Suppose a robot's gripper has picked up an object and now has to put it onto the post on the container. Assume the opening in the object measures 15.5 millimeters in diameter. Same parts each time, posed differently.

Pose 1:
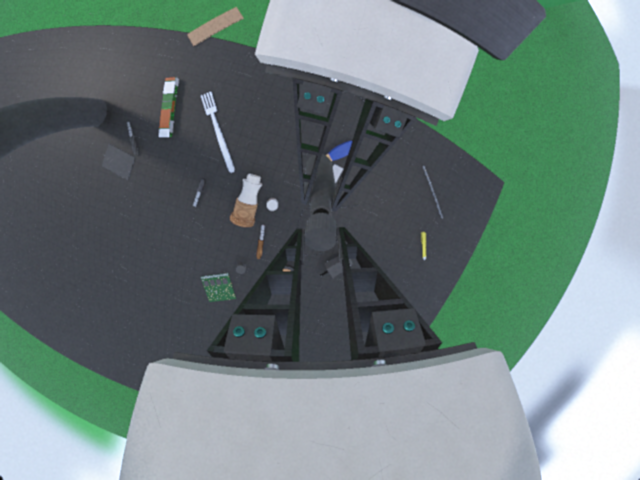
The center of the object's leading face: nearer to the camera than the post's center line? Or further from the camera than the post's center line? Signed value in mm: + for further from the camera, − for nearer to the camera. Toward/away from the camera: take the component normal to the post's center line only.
-3.9
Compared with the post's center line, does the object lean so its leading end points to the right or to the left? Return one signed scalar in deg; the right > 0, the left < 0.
5
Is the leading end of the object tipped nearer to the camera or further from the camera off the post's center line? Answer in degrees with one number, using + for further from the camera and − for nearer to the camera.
-6

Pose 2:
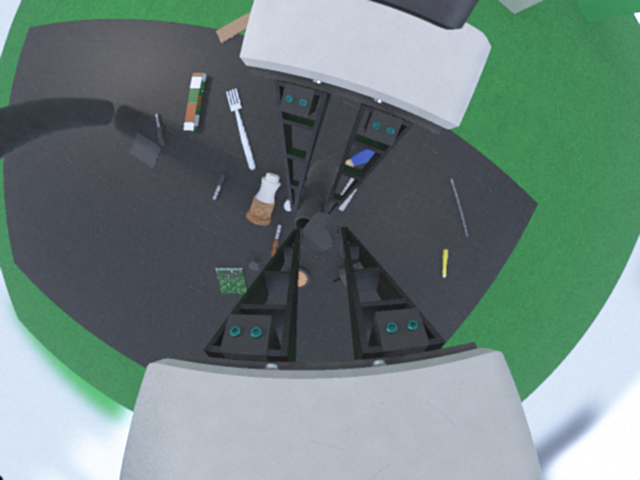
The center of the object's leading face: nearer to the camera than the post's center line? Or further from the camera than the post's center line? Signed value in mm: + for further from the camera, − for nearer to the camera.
-7.5
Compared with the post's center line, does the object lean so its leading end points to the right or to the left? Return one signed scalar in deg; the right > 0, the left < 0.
13

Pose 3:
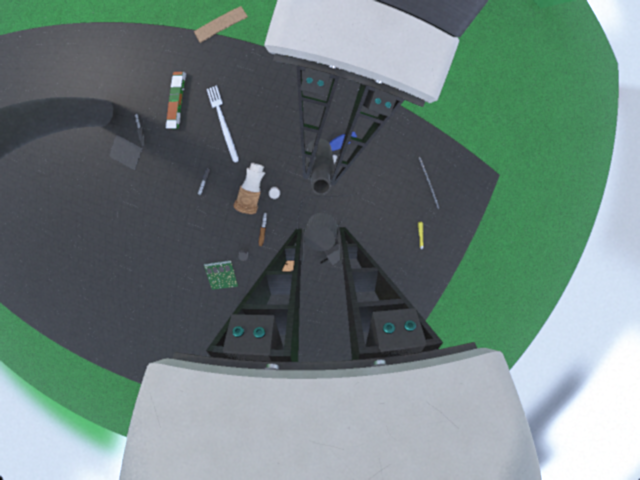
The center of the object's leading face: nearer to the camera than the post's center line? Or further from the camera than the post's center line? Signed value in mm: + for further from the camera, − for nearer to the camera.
5.6
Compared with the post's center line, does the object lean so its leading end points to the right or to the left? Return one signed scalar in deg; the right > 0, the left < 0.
10
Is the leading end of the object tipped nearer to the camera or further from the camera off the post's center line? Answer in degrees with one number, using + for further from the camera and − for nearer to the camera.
2

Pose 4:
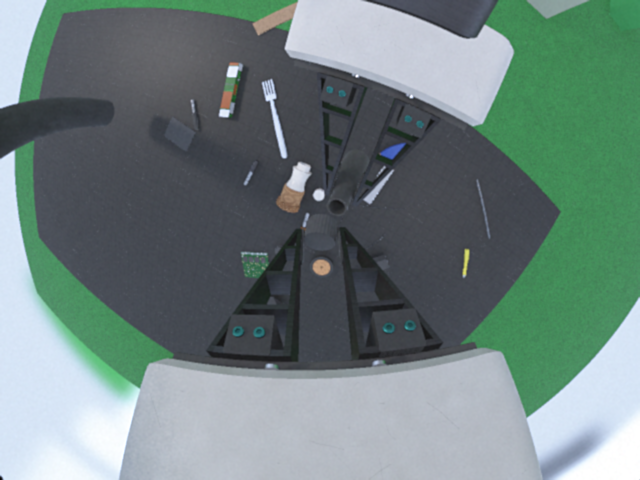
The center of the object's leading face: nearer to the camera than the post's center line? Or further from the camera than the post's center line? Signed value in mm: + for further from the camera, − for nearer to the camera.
-0.8
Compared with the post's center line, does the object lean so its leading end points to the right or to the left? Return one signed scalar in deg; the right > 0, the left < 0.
-11
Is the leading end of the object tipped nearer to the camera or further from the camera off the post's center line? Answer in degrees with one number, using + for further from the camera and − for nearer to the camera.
-13

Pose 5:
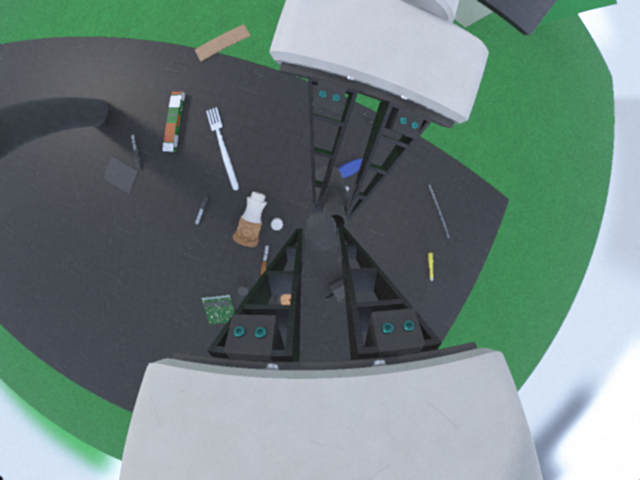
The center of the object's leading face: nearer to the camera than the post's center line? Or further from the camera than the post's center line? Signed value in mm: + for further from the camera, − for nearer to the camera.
-1.0
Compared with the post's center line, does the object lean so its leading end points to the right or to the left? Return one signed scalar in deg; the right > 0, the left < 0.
1
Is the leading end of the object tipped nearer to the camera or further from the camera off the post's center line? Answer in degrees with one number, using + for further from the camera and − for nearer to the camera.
-5

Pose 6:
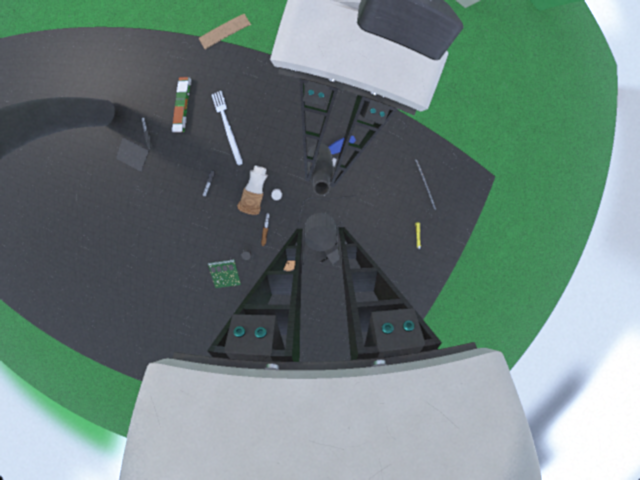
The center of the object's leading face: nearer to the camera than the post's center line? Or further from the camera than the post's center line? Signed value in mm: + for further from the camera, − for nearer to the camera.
-4.2
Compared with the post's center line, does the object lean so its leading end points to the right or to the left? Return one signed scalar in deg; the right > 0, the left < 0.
0
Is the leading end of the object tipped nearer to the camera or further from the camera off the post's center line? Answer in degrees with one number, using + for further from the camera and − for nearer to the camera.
0

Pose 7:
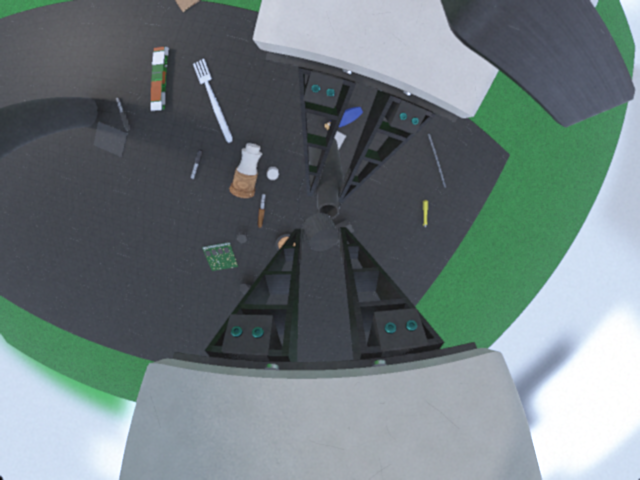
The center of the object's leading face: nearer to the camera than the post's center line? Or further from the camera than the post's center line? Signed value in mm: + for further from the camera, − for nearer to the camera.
-1.4
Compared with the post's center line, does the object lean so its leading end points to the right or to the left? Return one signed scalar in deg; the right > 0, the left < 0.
-19
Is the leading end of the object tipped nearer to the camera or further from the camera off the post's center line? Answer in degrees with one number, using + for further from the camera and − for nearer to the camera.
0
